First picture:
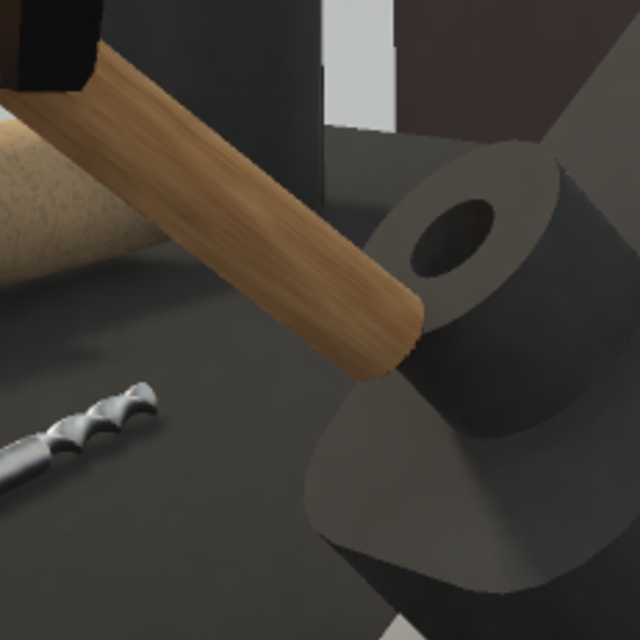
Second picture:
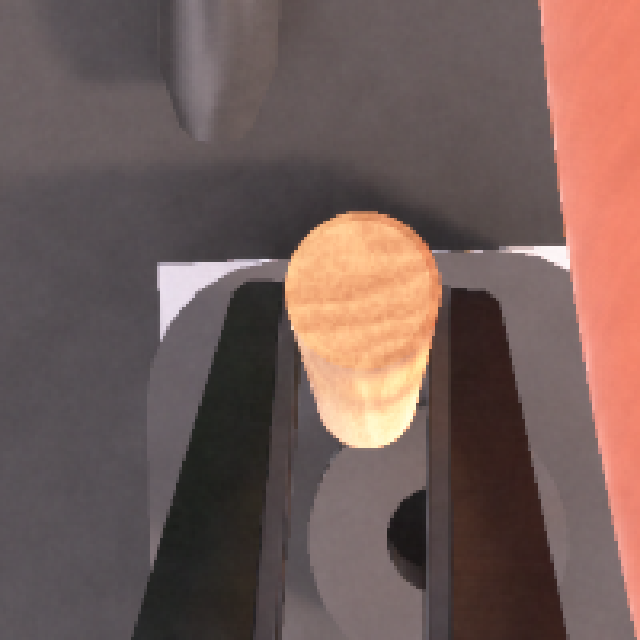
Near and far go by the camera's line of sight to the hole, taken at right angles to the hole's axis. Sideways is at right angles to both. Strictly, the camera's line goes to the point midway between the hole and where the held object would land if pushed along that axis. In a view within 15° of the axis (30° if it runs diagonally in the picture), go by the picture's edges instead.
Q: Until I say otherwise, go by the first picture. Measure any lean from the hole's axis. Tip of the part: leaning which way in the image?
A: Right

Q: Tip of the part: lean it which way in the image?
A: Left

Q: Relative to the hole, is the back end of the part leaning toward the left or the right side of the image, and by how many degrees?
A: Toward the left side, 7 degrees

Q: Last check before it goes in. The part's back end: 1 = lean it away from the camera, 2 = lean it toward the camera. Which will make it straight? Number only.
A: 1

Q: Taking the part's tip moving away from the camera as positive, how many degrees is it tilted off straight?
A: 2°

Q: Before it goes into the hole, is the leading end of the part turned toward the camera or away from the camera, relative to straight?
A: away

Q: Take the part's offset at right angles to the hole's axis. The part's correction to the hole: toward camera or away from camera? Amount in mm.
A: Away from camera, 9.0 mm.

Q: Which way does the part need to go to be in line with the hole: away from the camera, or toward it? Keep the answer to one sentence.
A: It needs to go away from the camera.

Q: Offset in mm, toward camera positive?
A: 9.0 mm

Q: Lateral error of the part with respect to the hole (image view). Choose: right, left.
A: Left
